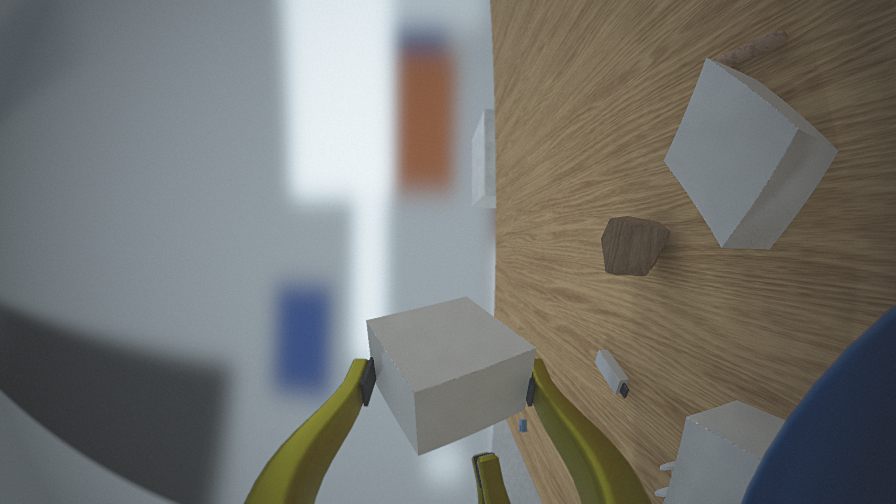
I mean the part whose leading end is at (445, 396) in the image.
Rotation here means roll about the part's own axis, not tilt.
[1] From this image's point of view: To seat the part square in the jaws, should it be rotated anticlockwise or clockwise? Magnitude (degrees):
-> clockwise, 29°
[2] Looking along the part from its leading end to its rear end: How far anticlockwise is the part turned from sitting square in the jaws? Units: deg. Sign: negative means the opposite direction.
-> -29
